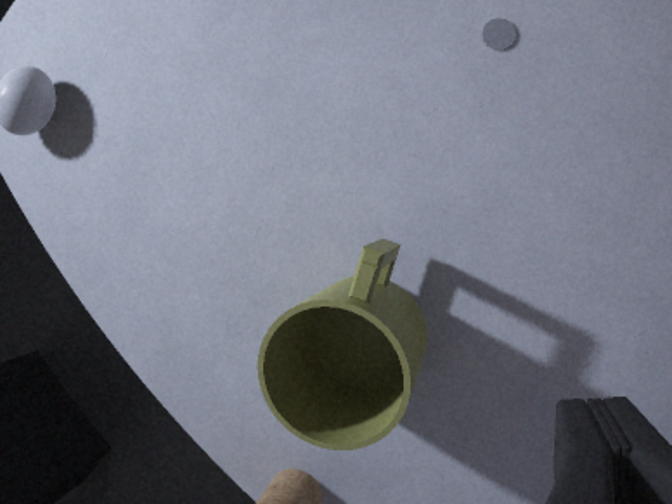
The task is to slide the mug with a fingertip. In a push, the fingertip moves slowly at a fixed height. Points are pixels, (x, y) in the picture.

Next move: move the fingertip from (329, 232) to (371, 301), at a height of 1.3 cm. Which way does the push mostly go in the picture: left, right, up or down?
down

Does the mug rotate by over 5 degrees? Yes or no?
Yes
